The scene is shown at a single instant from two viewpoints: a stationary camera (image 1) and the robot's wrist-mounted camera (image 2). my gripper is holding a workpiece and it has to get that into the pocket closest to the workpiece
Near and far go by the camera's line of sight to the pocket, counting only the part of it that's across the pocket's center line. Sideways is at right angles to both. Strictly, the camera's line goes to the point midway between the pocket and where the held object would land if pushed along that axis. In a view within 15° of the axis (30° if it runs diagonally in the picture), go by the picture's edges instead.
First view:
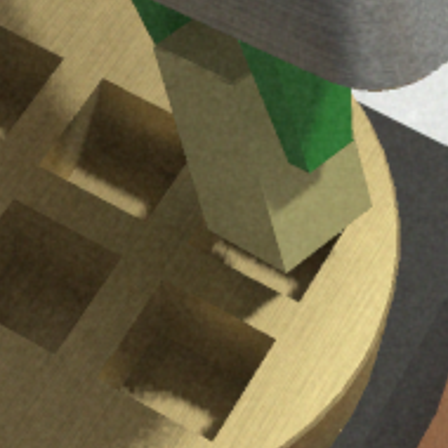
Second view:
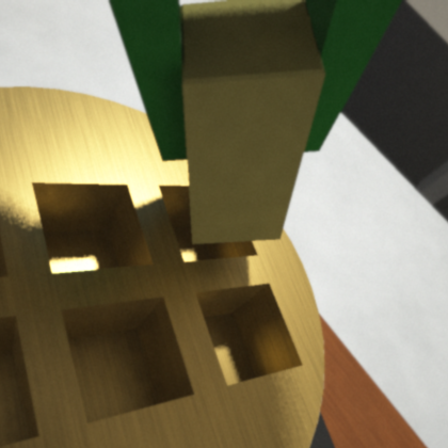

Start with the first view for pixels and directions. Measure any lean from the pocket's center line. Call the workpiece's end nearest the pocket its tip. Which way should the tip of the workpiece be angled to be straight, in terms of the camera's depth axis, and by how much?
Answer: Away from the camera, 18°
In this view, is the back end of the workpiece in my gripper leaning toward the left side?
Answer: Yes
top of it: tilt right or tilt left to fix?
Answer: right
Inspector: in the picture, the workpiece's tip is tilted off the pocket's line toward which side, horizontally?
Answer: Right
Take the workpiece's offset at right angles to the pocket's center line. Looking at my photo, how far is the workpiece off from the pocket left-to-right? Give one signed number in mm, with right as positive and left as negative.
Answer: +3.5 mm
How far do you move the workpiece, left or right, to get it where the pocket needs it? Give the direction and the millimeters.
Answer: 3.5 mm left
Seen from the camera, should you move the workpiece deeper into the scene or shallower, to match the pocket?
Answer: Deeper
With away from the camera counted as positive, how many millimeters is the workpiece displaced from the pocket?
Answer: -2.6 mm
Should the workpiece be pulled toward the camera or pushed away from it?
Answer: pushed
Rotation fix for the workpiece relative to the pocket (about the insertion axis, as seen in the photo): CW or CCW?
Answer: CCW
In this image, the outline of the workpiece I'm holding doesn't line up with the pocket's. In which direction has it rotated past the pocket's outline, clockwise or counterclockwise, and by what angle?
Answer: Clockwise, 18°.
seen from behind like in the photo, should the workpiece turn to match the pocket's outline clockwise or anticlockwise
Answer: anticlockwise
